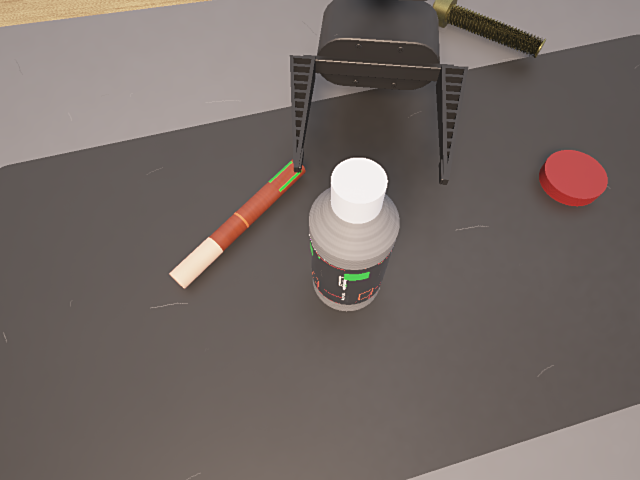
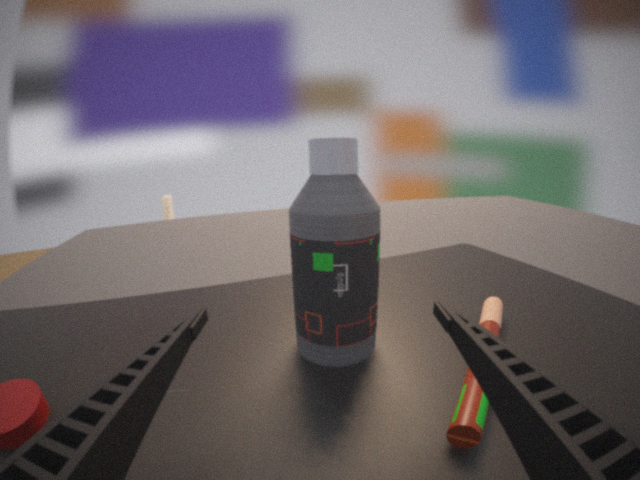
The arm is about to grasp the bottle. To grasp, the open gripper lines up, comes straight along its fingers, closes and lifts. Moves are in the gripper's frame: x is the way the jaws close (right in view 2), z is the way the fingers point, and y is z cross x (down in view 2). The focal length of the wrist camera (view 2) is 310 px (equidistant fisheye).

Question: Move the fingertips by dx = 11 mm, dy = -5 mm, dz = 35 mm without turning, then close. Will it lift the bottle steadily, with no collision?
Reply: No

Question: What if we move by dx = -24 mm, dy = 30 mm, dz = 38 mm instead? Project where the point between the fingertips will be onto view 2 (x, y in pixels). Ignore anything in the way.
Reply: (279, 328)

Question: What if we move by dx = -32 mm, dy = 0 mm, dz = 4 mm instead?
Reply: (249, 310)

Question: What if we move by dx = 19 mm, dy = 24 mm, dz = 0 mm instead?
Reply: (362, 355)

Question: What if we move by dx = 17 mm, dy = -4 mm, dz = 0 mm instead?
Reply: (360, 303)

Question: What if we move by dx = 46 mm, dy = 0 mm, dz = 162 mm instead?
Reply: (367, 227)

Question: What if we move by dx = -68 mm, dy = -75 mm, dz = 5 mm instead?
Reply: (156, 144)

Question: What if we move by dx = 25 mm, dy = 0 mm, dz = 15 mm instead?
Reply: (371, 296)
